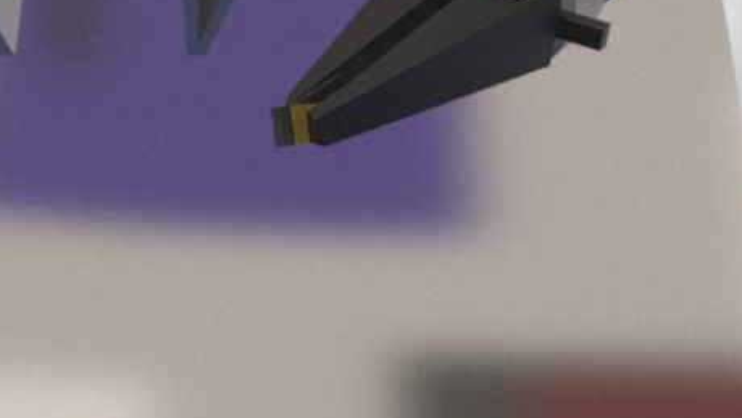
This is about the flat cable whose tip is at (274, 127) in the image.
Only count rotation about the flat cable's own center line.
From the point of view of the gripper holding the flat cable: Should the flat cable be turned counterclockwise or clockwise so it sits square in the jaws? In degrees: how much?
counterclockwise, 27.8°
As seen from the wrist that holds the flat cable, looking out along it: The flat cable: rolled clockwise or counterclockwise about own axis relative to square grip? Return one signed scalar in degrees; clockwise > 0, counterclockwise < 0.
27.8
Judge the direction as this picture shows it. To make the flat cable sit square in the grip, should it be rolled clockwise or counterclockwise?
clockwise
